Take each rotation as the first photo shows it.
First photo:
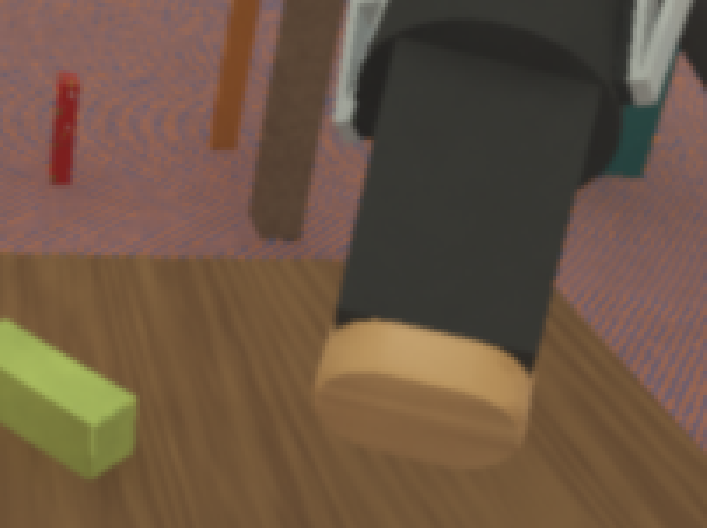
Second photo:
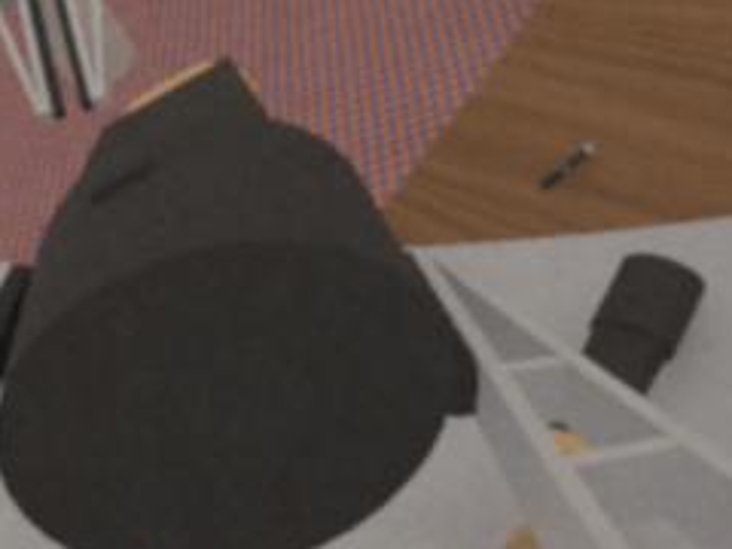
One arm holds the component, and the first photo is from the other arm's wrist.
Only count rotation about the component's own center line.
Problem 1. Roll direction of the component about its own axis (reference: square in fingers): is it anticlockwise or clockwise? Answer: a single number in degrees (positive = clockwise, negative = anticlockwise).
28.6
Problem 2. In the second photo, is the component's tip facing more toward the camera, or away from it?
Away
